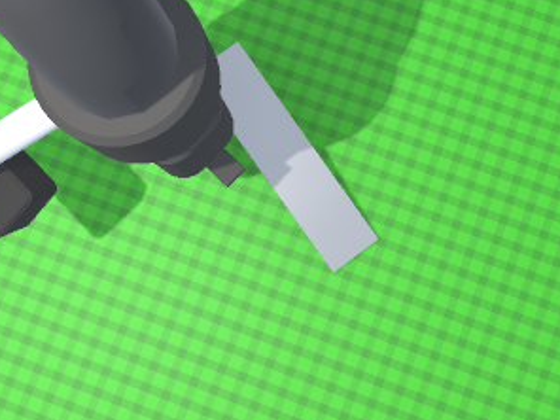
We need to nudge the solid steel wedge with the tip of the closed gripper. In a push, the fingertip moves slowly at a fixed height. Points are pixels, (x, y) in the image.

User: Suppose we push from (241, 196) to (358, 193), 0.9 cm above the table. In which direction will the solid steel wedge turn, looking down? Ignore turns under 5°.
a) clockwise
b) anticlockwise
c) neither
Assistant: b

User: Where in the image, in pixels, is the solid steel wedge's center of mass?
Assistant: (267, 132)

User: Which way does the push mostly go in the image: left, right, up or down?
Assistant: right
